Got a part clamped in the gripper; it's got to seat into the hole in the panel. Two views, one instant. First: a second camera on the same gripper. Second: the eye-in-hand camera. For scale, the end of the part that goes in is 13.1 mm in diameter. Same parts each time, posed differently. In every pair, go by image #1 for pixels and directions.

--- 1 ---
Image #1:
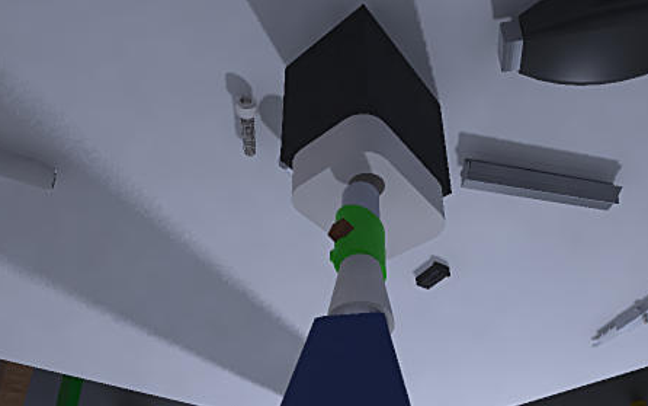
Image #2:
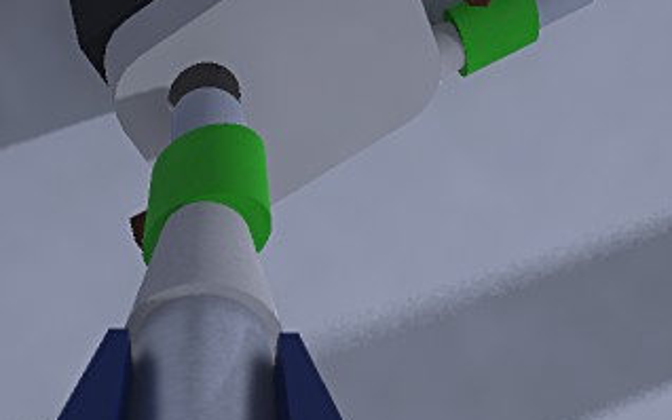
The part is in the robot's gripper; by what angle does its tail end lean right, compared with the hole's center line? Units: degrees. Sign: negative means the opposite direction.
-1

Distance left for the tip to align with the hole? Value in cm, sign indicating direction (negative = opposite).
-0.22

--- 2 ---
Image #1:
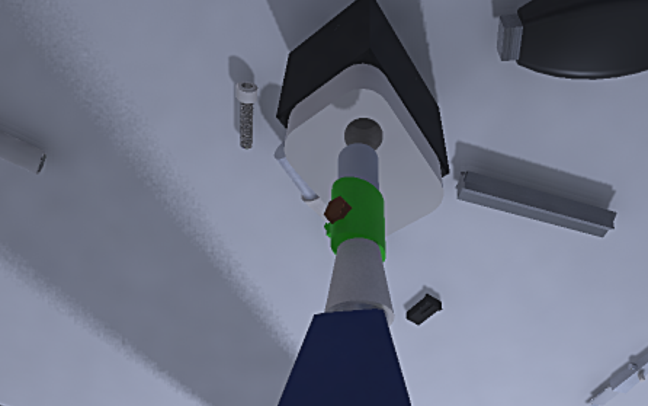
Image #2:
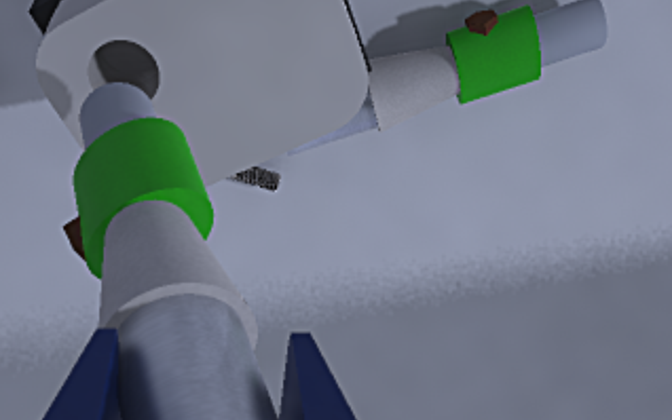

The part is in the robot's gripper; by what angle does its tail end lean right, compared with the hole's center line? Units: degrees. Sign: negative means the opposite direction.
1

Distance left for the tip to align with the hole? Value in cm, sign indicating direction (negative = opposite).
-0.17

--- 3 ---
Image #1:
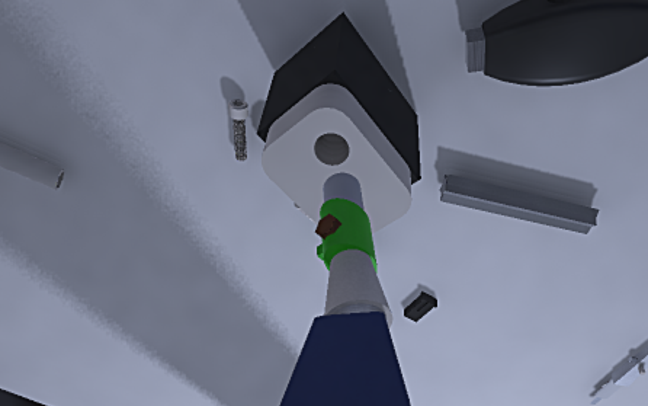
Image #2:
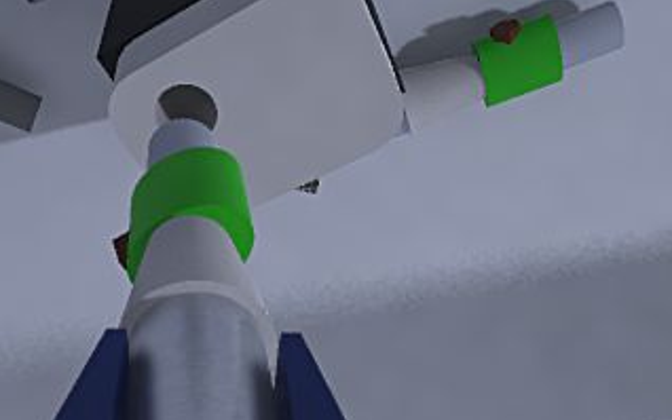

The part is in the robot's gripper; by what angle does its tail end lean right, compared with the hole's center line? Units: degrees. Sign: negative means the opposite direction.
8

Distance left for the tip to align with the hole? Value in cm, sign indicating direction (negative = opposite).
0.50

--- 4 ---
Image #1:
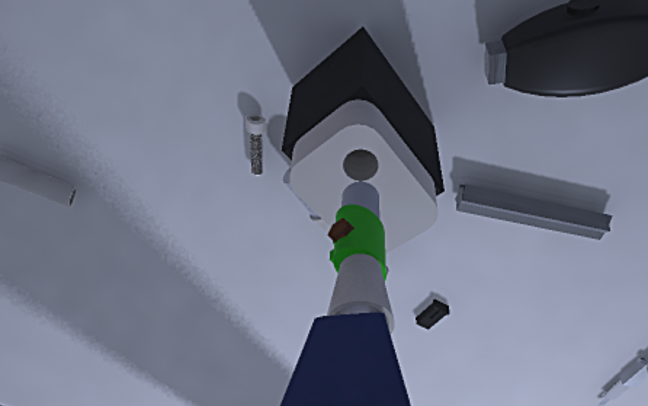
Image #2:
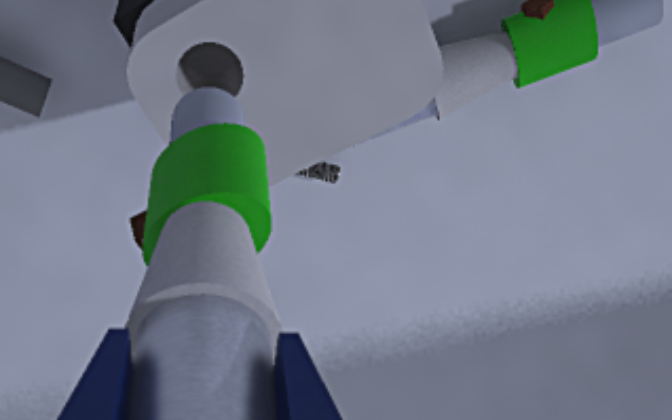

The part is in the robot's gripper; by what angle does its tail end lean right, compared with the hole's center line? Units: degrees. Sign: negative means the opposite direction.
0

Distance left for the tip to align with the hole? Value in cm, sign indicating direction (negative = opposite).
0.00

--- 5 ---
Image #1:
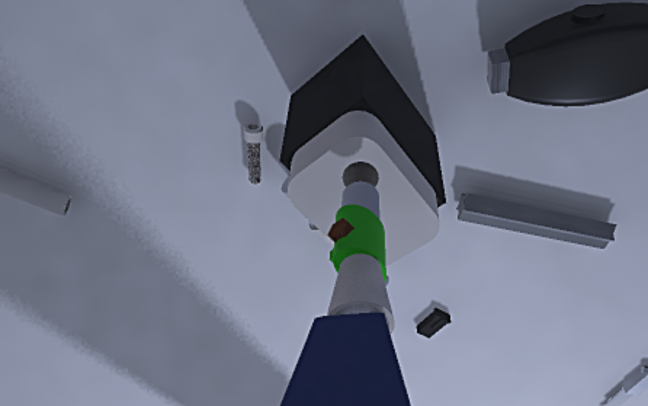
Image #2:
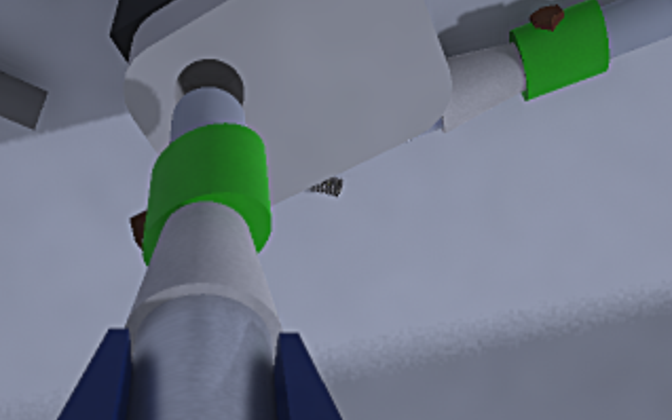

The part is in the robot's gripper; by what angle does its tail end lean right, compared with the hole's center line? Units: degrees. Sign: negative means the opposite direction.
0

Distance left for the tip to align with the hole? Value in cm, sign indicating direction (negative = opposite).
0.00
